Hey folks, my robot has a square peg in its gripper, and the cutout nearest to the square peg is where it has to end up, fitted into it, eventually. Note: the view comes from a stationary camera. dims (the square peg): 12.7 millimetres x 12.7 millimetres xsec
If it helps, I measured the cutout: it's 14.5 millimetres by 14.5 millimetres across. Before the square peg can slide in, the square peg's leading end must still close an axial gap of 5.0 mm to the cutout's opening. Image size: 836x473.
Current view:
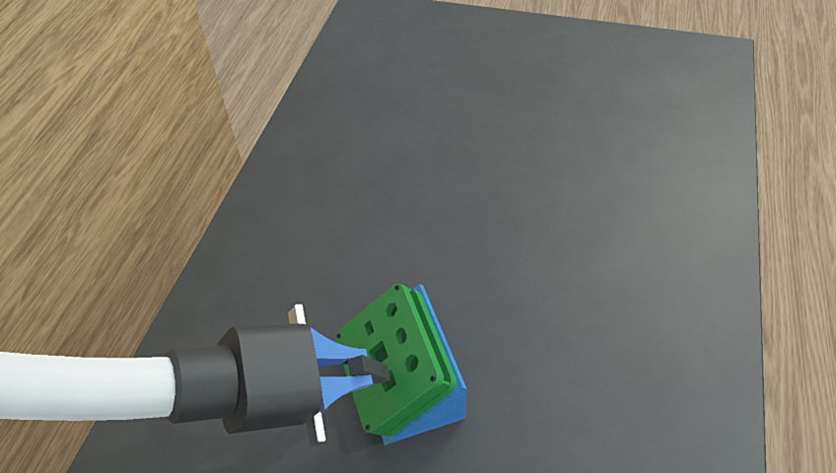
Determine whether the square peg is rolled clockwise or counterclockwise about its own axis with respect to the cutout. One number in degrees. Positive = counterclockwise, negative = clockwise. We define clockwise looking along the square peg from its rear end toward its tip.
-14
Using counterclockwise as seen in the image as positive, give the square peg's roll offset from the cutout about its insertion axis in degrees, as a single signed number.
-14
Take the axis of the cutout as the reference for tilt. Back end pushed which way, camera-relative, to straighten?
Away from the camera.
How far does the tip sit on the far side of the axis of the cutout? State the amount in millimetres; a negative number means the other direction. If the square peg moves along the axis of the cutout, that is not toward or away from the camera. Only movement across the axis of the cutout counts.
3.8
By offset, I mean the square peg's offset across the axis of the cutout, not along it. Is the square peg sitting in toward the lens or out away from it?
out
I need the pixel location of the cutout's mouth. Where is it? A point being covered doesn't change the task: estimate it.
(387, 381)
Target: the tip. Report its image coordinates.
(381, 374)
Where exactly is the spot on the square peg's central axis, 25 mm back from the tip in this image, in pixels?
(371, 370)
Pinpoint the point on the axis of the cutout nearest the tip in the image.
(383, 380)
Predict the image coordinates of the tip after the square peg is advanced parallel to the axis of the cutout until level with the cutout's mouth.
(385, 376)
